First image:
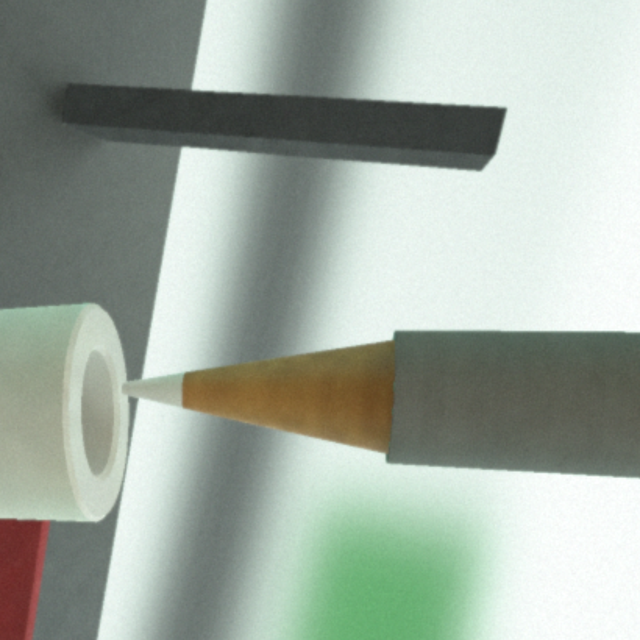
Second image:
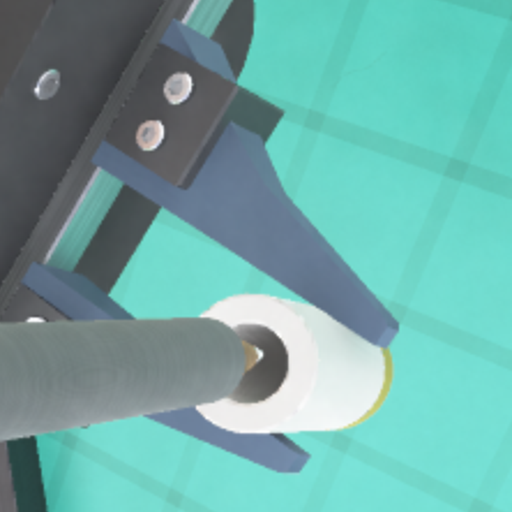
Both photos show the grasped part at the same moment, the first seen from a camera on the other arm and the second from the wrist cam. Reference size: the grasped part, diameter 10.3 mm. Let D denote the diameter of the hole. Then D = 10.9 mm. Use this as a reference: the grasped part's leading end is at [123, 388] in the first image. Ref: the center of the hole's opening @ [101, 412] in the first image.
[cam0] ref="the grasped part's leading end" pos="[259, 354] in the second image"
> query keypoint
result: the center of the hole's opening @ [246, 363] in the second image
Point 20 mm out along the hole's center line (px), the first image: [356, 409]
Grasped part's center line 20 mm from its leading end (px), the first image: [378, 396]
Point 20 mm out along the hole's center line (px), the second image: [192, 358]
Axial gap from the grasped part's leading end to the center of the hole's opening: 1.6 mm
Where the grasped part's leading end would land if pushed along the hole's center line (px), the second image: [263, 355]
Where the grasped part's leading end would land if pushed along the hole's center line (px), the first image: [105, 388]
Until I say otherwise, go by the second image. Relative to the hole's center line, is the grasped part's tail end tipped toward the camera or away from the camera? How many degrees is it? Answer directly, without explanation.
Toward, 1°
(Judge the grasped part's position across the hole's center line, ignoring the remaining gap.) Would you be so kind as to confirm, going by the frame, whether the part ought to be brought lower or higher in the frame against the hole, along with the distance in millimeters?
Lower, 1.3 mm
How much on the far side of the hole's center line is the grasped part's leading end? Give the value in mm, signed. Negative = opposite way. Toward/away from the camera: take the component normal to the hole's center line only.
-2.0
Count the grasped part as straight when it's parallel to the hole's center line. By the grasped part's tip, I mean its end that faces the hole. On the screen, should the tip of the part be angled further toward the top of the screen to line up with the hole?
No
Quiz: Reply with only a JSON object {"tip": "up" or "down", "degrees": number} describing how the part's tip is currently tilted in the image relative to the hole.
{"tip": "up", "degrees": 4}
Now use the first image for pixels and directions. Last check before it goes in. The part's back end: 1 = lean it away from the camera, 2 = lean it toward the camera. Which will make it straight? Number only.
2
